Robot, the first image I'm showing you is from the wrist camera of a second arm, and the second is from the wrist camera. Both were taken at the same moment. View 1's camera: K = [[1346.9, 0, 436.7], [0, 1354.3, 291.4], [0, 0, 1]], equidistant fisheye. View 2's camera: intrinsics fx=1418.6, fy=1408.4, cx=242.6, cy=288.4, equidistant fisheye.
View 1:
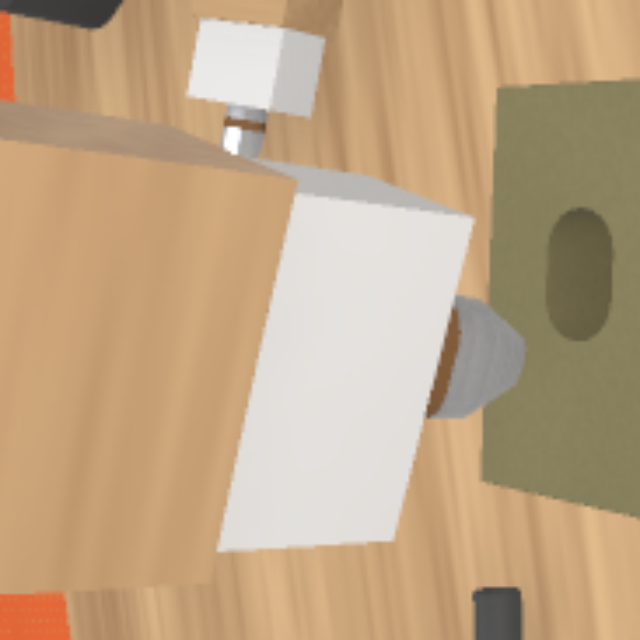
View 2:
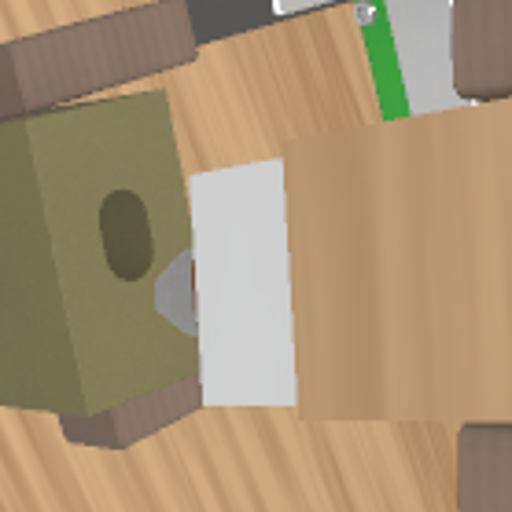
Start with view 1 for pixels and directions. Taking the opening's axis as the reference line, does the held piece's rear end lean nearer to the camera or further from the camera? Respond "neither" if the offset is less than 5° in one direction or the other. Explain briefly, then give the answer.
If it were straight, the held piece would be seen about 45° from end-on
It's seen about 45° from end-on
Its rear end leans 45 - 45 = 0°
Answer: neither
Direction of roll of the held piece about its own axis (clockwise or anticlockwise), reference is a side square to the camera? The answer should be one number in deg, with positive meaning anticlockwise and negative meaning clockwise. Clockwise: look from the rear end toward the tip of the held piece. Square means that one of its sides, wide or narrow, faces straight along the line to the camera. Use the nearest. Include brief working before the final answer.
Across its tip, its midline runs from [504, 386] to [517, 333]
Square to the camera, that would run from [509, 387] to [512, 332]
So it's rolled about 17° clockwise
Answer: -17
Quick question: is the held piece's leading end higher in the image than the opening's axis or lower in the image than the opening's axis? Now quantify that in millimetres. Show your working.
Tip at [510, 360], opening at [578, 274]
Gap along the axis ≈ 6.8 mm
Pushed straight in, it lands at [563, 357]
Its miss has a component of 82.1 px toward the bottom of the picture
Scale that way ≈ 11.07 px/mm
Offset = 82.1 / 11.07 = 7.4 mm
Answer: 7.4 mm lower
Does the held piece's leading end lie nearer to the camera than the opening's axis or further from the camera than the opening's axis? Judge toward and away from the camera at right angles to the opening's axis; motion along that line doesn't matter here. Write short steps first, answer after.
View 1: tip at [510, 360], opening at [578, 274]
View 2: tip at [164, 295], opening at [126, 235]
Let g be the gap along the axis, d the offset away from view 1's camera, and s the offset downward in view 1
s ≈ 7.4 mm
In view 1 it looks 5.9 mm out along the axis: 0.67 g + 0.75 d - 0.03 s = 5.9
In view 2 it looks 4.3 mm out along the axis: 0.62 g - 0.75 d + 0.23 s = 4.3
Solving: g = 6.8 mm, d = 2.1 mm
Answer: further
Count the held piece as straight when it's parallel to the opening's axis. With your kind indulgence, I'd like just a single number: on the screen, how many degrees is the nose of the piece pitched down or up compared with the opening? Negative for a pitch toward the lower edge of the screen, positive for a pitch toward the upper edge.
-4°
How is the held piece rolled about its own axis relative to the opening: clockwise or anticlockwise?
clockwise
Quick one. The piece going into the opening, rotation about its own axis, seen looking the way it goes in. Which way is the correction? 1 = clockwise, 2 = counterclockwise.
2
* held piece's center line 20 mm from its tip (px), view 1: [328, 352]
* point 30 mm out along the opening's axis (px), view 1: [311, 273]
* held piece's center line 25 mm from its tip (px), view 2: [302, 283]
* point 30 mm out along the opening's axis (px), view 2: [293, 228]
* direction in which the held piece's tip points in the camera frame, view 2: [-0.65, 0.06, 0.75]
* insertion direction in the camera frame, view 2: [-0.68, 0.00, 0.73]
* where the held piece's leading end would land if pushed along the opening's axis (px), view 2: [130, 295]
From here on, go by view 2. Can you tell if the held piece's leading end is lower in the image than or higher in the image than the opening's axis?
lower
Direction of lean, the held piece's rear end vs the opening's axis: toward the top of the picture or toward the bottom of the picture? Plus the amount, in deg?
4° up
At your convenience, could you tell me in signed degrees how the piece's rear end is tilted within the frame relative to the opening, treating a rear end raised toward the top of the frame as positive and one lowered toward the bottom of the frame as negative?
+4°
